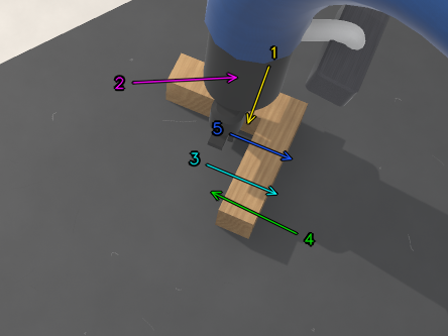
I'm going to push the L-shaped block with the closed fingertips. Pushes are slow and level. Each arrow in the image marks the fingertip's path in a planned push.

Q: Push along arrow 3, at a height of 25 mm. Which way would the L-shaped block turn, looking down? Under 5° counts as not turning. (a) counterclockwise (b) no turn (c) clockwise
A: a
